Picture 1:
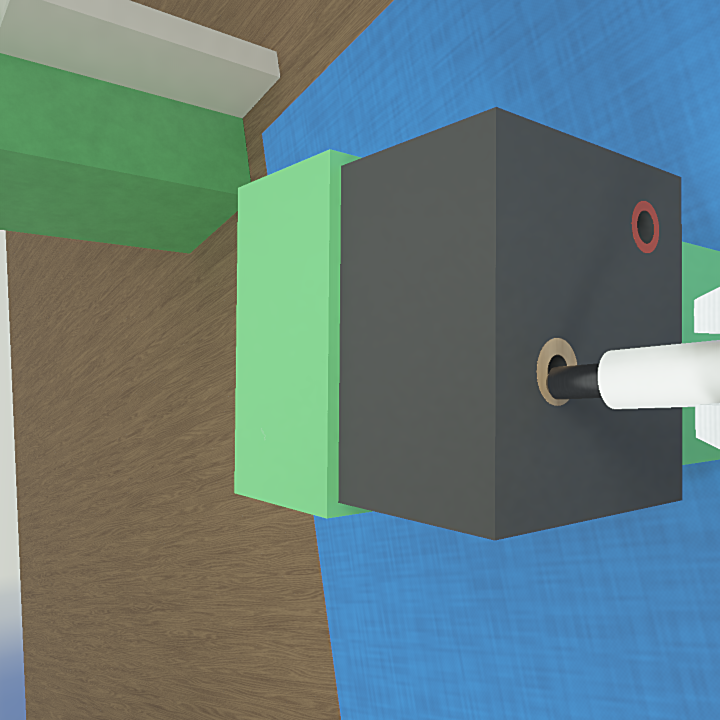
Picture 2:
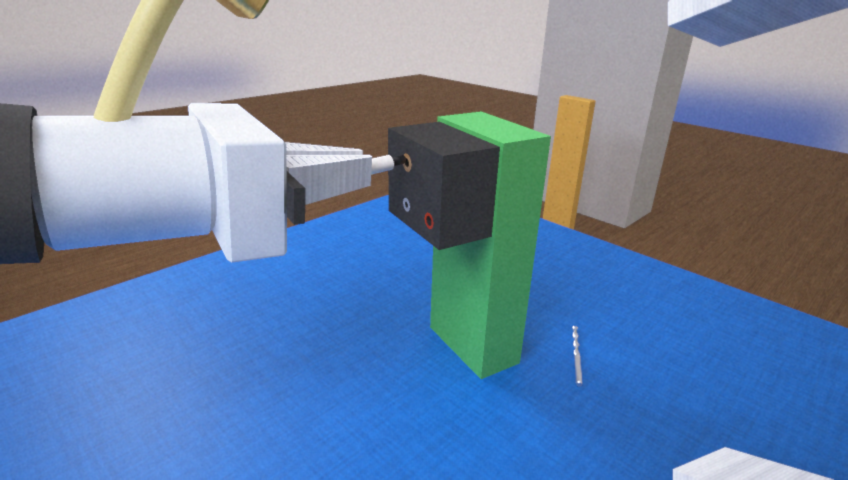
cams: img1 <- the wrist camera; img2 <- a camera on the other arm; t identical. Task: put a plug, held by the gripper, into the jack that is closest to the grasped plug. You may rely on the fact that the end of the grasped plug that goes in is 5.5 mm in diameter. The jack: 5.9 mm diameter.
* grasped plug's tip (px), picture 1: (552, 383)
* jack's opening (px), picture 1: (557, 371)
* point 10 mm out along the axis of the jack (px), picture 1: (611, 371)
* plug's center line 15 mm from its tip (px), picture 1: (638, 378)
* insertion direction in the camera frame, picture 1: [-0.63, 0.01, 0.78]
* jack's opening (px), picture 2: (406, 162)
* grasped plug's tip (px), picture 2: (404, 159)
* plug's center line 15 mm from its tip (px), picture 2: (384, 163)
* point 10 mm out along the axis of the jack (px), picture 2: (392, 164)
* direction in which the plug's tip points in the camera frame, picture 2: [0.83, -0.27, 0.49]
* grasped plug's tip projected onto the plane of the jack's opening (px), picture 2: (405, 159)
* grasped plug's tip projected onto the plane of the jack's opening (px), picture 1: (551, 383)
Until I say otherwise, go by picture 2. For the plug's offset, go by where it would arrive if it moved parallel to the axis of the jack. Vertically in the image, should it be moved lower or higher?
Lower
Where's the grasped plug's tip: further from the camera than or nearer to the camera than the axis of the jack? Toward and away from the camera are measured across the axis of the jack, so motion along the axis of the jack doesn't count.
further
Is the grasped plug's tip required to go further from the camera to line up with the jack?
no
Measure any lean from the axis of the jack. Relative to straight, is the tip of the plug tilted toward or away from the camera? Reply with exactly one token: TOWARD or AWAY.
AWAY
